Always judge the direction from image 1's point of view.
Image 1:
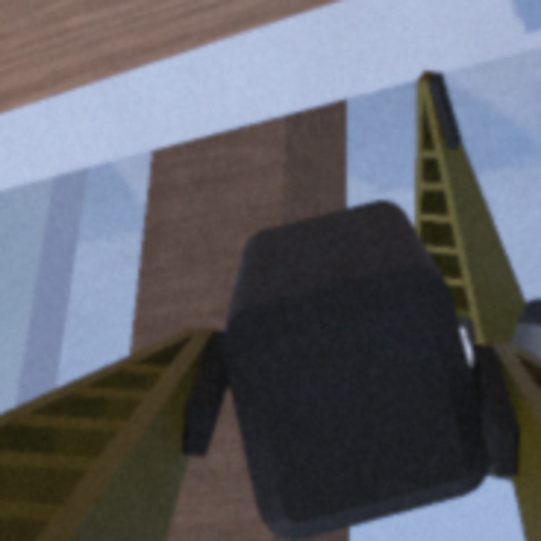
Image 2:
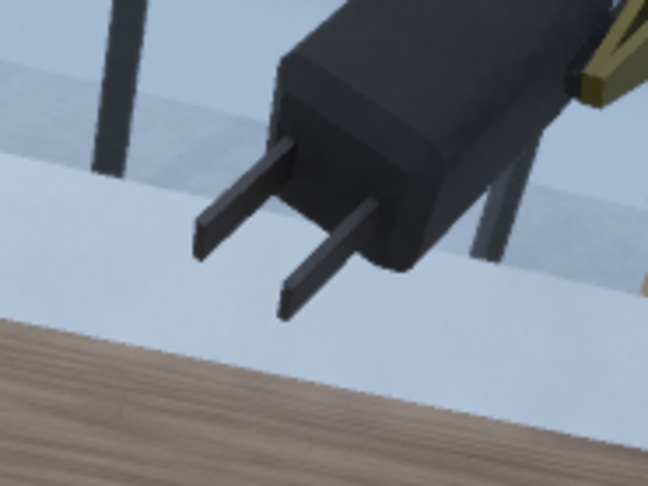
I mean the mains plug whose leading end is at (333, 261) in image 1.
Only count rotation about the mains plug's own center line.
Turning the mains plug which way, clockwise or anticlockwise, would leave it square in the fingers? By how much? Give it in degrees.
clockwise, 16 degrees
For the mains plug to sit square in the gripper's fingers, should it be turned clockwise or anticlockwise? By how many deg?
clockwise, 16 degrees
